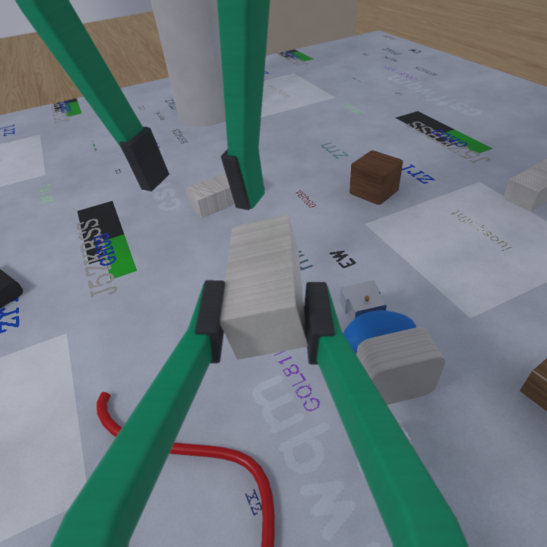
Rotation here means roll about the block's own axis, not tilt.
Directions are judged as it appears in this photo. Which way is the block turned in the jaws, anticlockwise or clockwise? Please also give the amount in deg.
Anticlockwise, 16°

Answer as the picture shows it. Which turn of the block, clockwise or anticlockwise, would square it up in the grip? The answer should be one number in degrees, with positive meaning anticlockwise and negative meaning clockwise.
-16

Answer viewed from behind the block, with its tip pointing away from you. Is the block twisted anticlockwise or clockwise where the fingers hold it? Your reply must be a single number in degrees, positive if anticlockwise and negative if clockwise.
+16
